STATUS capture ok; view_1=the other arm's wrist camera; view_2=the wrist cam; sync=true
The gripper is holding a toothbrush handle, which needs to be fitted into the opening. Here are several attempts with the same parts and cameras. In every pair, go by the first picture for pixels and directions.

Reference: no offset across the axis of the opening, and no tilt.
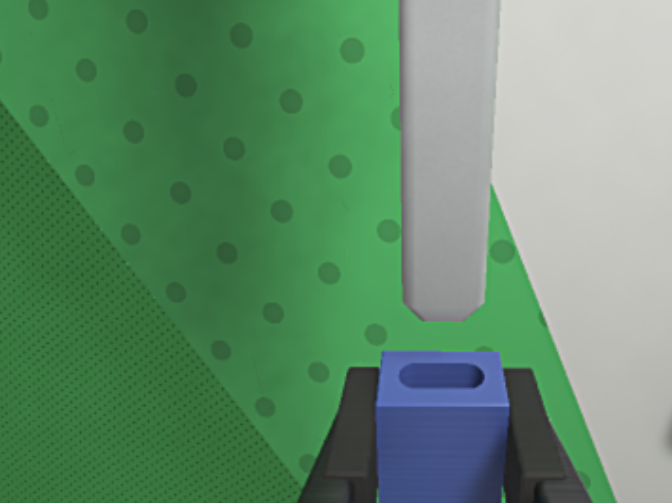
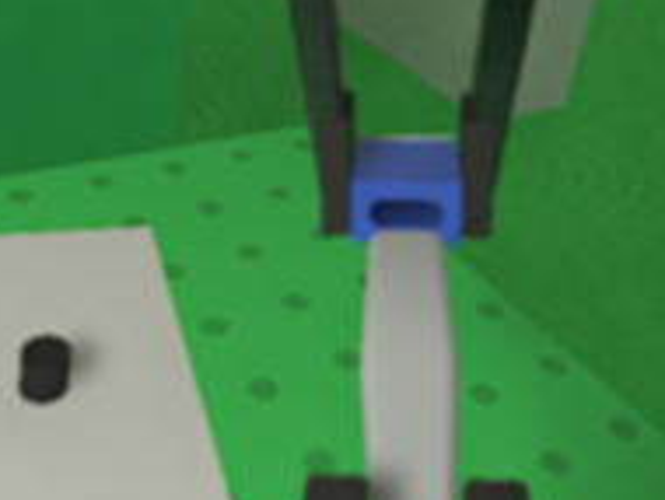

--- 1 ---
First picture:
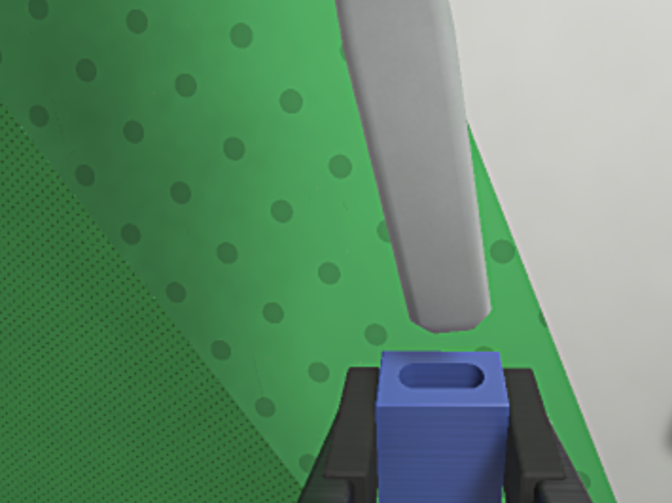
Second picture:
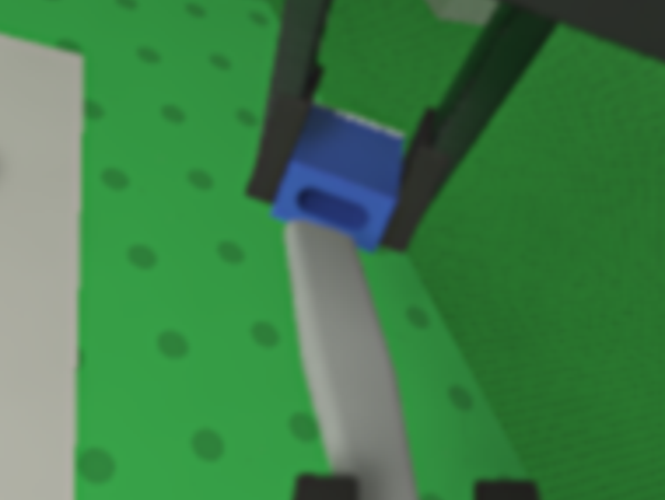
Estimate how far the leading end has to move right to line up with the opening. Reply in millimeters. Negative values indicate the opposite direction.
-1.9

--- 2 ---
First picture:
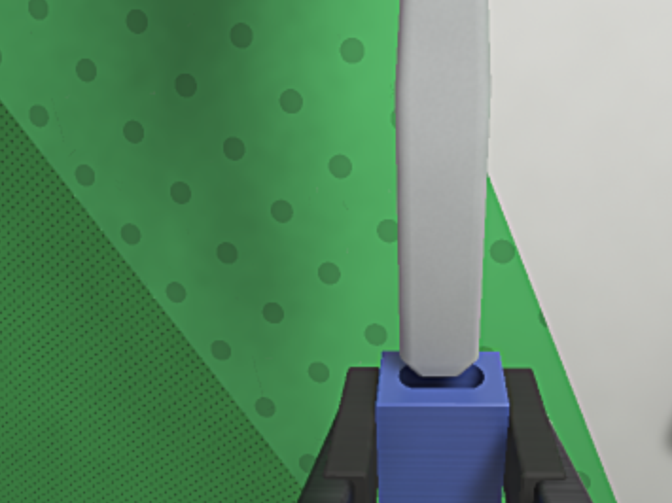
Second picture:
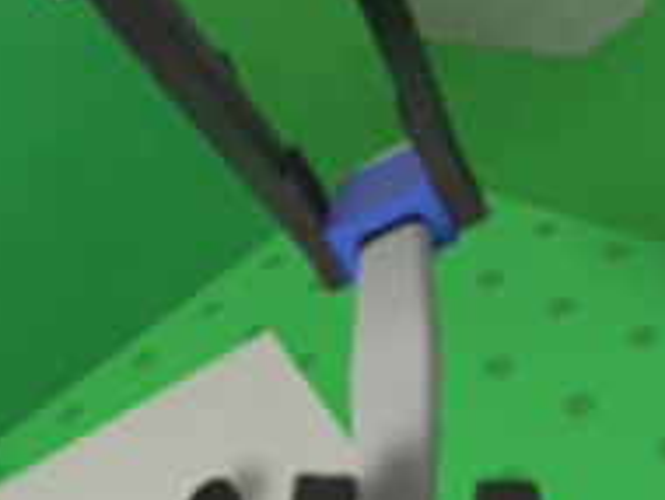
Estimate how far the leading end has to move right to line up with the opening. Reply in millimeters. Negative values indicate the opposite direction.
+0.6

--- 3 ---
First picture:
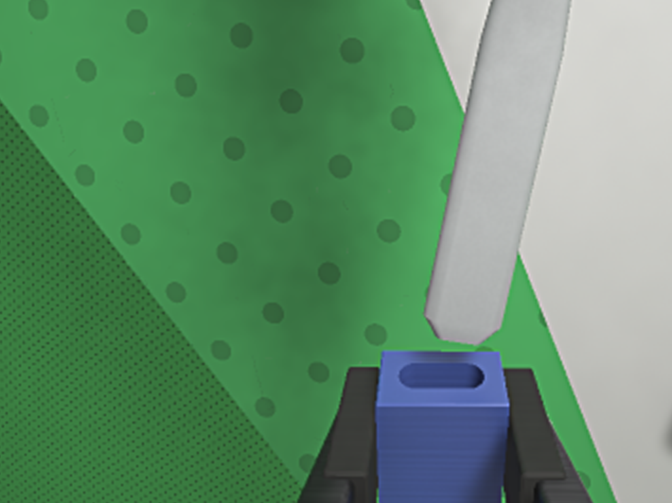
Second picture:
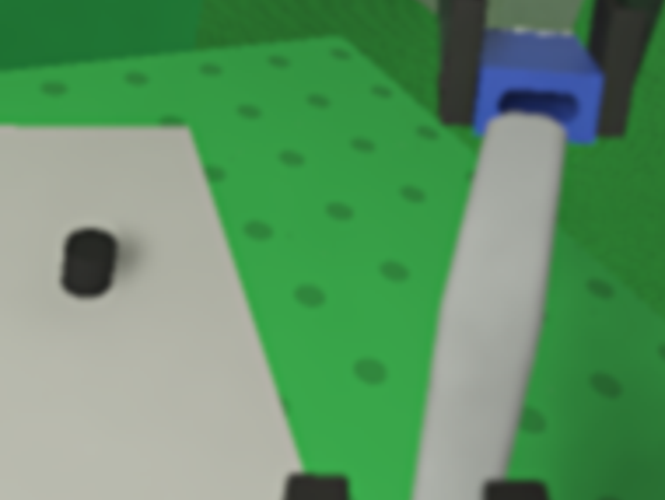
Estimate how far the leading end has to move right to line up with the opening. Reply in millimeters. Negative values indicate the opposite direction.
-3.1
